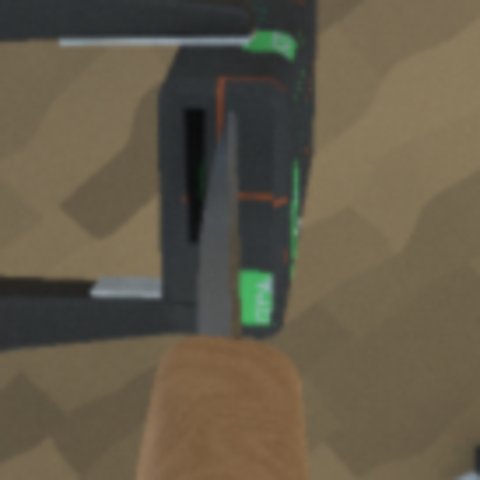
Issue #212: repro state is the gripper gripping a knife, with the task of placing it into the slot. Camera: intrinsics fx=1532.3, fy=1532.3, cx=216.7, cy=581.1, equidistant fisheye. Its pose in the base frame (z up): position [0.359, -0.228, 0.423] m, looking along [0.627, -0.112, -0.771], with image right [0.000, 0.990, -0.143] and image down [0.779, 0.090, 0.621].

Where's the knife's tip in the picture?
x=217, y=156
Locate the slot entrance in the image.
x=195, y=178
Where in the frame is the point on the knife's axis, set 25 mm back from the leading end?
x=217, y=230
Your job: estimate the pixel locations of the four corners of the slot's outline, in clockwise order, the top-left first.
x=185, y=109, x=204, y=110, x=205, y=244, x=186, y=243
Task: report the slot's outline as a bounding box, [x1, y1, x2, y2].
[185, 109, 205, 244]
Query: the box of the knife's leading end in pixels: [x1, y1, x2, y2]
[205, 109, 229, 202]
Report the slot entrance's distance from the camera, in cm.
22.3 cm
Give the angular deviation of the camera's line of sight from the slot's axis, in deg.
25
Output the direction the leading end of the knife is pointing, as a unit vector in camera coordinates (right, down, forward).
[0.00, -0.62, 0.79]
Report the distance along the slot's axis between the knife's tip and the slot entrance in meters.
0.0004 m
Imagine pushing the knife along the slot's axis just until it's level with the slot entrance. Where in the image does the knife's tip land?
x=217, y=155
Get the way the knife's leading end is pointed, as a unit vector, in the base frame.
[0.01, -0.14, -0.99]
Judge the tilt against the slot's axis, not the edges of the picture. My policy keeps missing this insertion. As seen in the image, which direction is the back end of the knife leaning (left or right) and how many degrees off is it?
Right, 6 degrees
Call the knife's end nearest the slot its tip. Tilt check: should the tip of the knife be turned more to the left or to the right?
right
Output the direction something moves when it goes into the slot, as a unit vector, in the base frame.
[0.00, -0.02, -1.00]
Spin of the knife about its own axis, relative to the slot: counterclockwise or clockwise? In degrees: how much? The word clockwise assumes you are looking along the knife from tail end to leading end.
11° clockwise
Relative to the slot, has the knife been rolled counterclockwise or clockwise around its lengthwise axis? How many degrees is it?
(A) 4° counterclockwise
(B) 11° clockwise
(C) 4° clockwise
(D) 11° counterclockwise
B
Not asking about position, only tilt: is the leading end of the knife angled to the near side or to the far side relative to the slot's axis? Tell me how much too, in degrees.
3° to the far side
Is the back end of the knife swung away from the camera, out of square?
No
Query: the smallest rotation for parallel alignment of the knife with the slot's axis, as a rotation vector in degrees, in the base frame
[7, 1, 0]
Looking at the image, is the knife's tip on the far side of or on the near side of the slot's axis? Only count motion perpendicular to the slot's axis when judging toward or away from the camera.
Near side
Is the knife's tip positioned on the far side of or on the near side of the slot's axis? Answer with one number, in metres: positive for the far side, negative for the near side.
-0.0045
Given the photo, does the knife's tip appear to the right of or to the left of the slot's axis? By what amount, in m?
0.0020 m right
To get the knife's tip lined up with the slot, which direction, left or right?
Left
